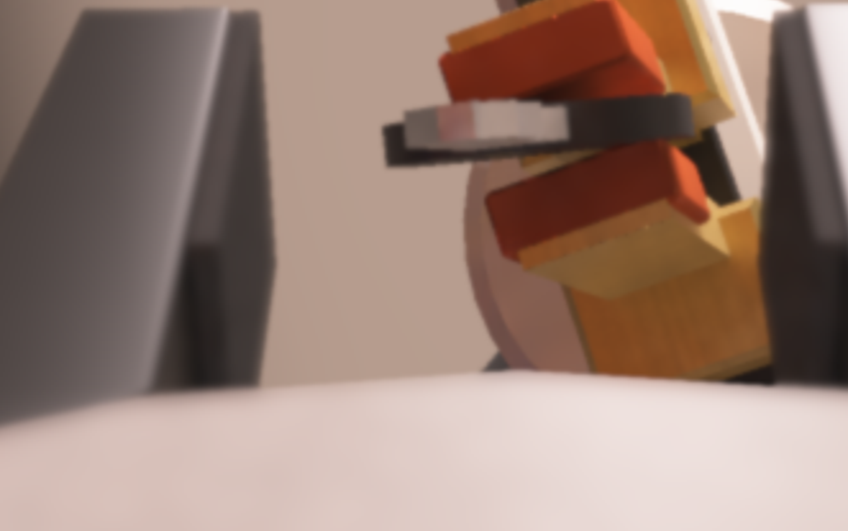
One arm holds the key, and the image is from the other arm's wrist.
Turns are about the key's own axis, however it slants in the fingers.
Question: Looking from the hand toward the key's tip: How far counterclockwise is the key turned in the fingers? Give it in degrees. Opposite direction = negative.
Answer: 14

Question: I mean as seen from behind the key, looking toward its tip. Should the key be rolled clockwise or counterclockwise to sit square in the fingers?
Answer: Clockwise

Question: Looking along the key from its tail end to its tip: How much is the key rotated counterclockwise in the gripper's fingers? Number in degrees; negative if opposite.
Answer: 14
